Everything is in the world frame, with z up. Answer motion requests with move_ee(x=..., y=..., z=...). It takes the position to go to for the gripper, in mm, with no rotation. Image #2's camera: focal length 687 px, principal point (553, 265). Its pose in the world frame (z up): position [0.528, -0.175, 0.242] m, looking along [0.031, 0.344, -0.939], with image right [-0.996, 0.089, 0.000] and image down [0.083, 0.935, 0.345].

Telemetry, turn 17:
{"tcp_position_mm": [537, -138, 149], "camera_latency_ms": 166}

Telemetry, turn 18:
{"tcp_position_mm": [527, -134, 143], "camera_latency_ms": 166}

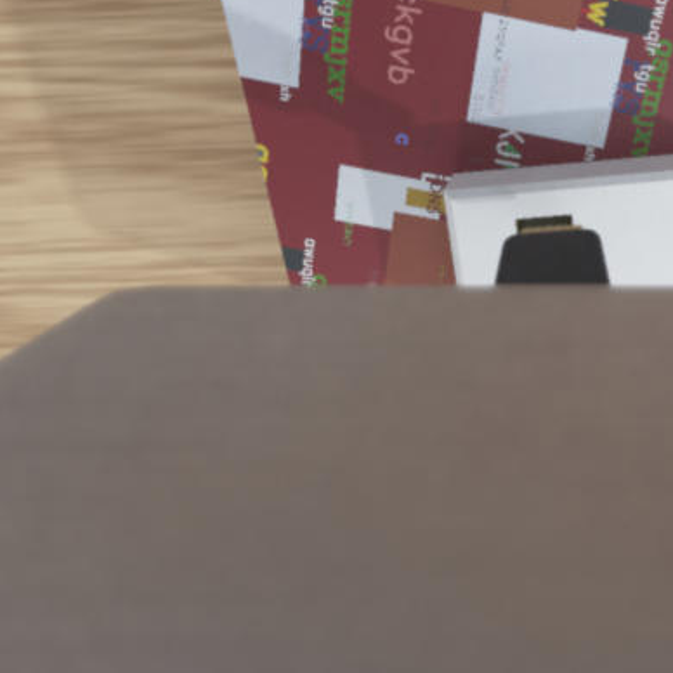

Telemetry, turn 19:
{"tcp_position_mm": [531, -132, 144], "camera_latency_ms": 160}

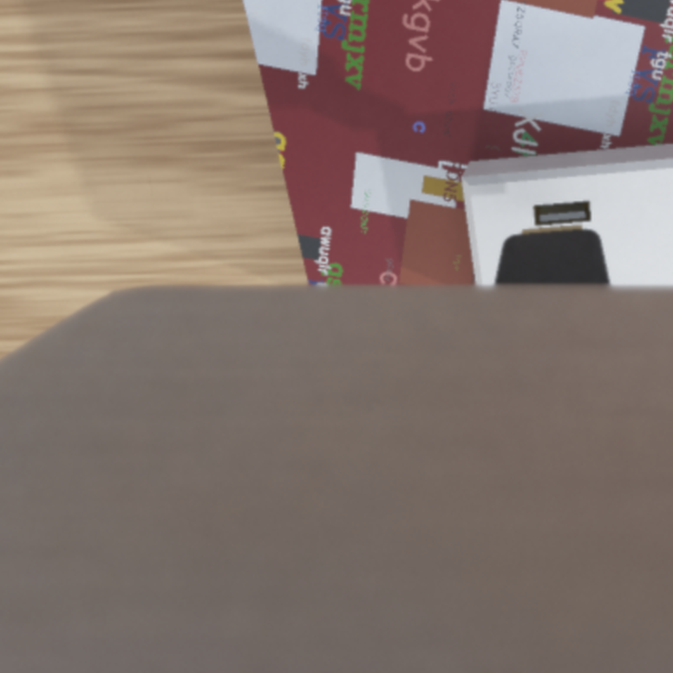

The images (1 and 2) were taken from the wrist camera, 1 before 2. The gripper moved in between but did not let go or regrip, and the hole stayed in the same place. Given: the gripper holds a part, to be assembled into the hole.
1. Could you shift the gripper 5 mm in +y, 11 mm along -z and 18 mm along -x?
move_ee(x=513, y=-127, z=133)

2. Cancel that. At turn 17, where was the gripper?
[537, -138, 149]

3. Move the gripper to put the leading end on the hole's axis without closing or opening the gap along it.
move_ee(x=529, y=-133, z=144)

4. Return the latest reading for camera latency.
160 ms
